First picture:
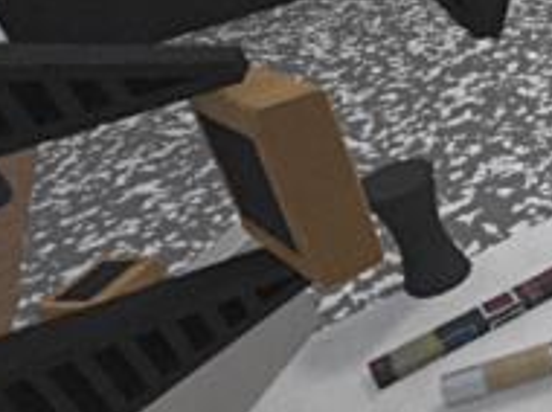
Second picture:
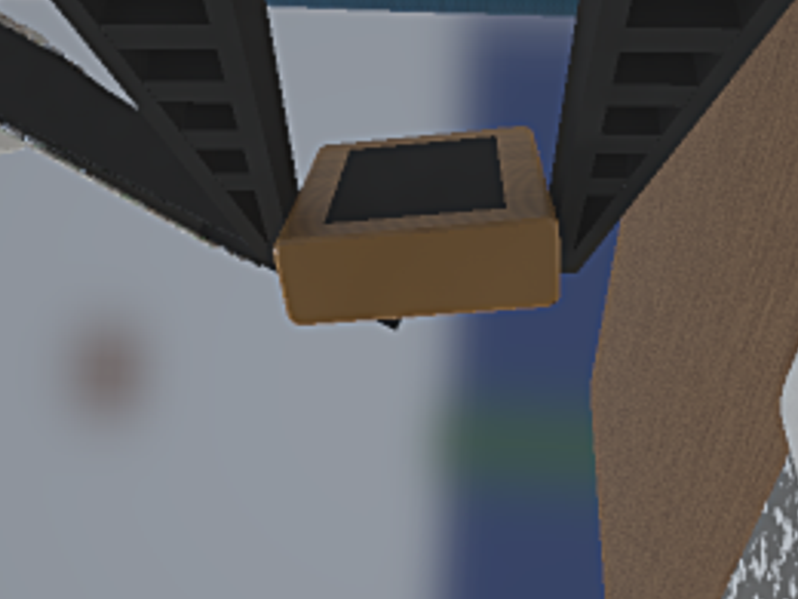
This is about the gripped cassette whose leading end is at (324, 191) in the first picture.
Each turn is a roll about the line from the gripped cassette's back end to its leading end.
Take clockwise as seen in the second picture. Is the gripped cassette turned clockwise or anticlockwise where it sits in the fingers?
anticlockwise

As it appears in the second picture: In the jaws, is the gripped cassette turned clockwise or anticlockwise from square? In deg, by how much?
anticlockwise, 6 degrees

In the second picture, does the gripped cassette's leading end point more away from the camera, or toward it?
away

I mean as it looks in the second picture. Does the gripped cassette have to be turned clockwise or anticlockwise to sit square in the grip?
clockwise

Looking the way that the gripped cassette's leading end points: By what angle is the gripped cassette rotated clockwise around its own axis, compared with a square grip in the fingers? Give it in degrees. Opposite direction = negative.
-6

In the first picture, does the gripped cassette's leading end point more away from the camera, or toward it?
toward
